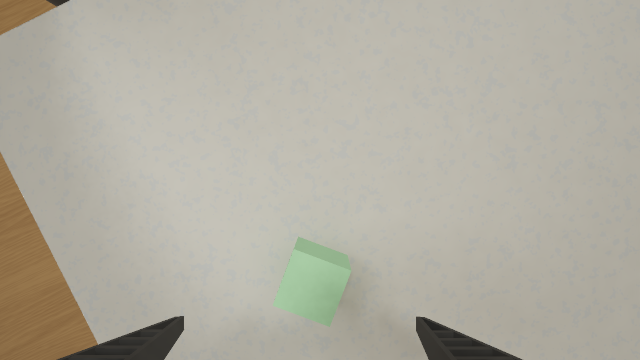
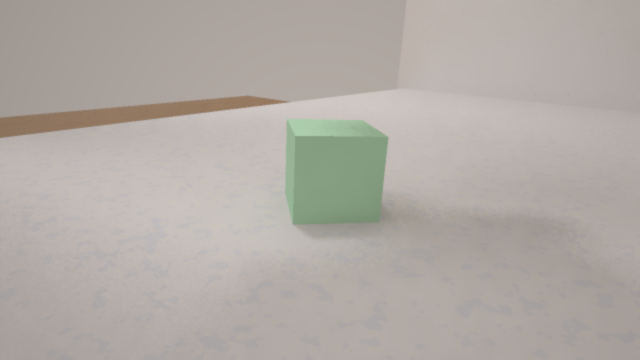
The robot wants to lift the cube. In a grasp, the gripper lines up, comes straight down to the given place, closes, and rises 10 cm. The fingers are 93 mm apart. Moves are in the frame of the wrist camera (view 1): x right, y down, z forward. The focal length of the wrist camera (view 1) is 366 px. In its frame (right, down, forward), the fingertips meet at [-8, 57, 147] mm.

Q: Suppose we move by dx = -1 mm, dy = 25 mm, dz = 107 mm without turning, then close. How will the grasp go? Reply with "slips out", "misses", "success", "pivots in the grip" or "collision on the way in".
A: success

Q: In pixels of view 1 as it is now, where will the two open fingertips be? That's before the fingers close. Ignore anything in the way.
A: [239, 298] and [373, 298]

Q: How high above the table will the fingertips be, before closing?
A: 27 mm

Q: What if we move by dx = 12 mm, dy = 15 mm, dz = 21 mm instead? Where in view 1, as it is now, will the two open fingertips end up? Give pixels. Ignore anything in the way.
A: [228, 337] and [430, 337]

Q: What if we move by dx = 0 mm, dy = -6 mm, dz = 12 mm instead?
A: [194, 297] and [408, 297]

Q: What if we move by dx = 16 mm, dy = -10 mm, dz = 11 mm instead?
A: [230, 289] and [445, 289]

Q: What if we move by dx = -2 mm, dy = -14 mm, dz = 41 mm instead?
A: [208, 265] and [390, 265]
